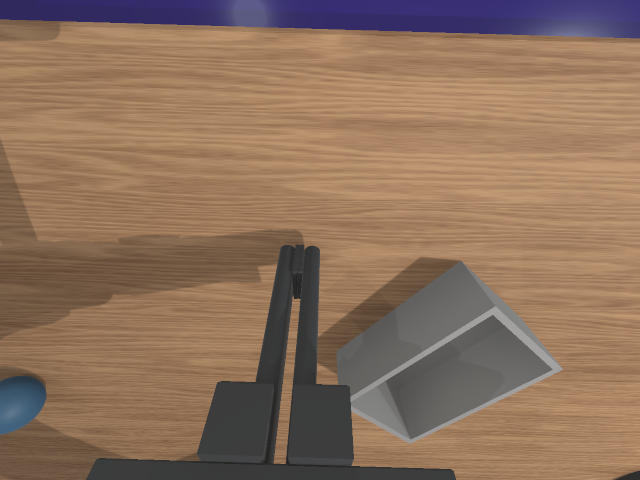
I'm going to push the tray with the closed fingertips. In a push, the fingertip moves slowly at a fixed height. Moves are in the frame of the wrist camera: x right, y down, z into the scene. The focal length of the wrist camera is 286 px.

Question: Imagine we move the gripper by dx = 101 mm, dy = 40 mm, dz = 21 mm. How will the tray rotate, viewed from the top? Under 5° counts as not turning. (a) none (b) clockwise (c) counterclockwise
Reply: b

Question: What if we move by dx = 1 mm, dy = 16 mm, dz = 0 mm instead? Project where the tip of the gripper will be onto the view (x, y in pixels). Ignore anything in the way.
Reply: (301, 286)

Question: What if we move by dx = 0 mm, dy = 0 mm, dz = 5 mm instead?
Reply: (301, 257)

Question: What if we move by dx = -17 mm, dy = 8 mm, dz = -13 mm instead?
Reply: (265, 274)

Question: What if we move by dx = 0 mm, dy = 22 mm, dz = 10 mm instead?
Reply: (301, 292)

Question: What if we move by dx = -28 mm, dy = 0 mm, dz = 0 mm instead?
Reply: (249, 258)
